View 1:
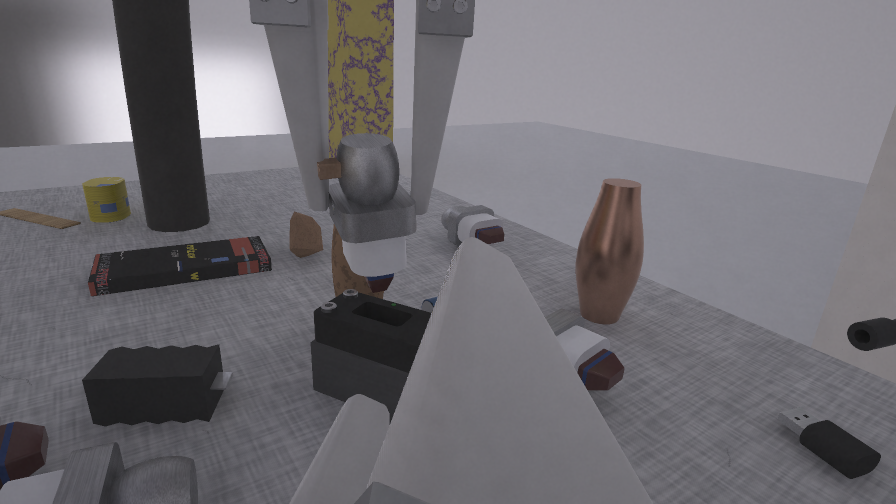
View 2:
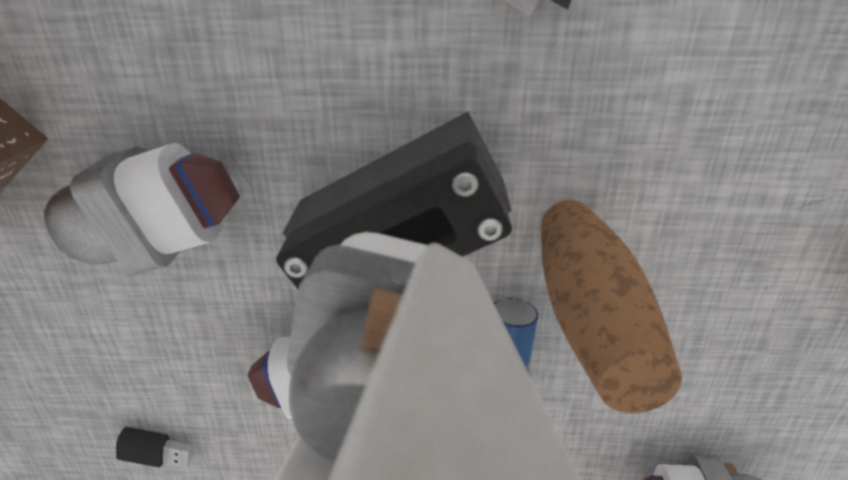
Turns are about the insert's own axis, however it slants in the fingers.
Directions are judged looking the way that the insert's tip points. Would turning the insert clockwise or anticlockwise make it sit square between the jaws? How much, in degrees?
Clockwise, 19°
